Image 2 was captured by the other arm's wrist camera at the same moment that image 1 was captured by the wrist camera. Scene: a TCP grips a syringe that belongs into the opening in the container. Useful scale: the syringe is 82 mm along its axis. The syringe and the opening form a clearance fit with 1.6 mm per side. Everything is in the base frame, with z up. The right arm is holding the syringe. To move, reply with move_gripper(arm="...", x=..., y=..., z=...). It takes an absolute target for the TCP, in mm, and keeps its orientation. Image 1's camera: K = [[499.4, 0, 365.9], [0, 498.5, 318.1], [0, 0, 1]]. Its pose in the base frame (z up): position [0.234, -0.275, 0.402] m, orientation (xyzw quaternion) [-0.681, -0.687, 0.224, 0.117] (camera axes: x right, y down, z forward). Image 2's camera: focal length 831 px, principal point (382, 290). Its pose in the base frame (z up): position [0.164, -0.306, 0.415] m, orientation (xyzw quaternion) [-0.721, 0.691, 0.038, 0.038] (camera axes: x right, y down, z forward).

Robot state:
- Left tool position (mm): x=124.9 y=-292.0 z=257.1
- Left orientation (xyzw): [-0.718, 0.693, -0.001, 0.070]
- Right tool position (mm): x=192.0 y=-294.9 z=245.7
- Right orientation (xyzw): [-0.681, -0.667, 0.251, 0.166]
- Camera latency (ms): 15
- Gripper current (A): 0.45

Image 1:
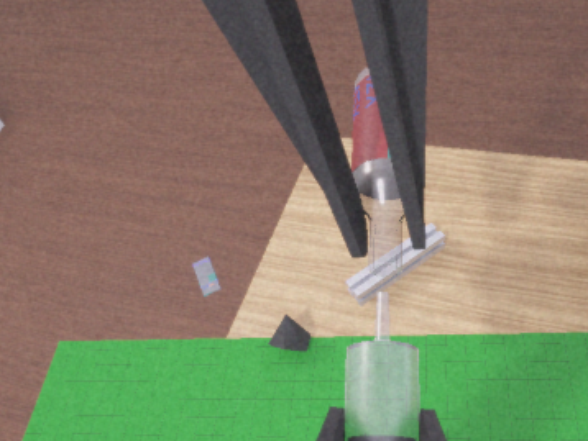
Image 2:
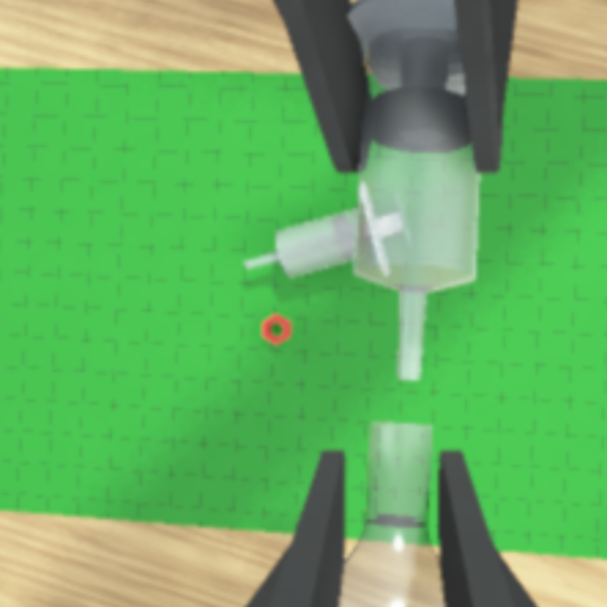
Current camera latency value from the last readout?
15 ms
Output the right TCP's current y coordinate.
-294.9
